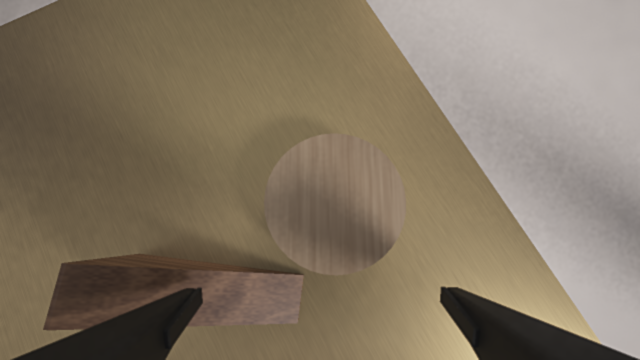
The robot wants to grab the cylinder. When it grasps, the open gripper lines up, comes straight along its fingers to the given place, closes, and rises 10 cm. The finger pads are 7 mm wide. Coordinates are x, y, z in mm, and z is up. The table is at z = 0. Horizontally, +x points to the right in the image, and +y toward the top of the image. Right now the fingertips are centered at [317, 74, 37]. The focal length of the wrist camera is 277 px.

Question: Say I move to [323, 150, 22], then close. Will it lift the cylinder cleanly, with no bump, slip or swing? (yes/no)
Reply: no

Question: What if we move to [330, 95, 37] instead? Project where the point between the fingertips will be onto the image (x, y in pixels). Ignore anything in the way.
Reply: [350, 241]

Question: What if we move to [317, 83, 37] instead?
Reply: [321, 269]
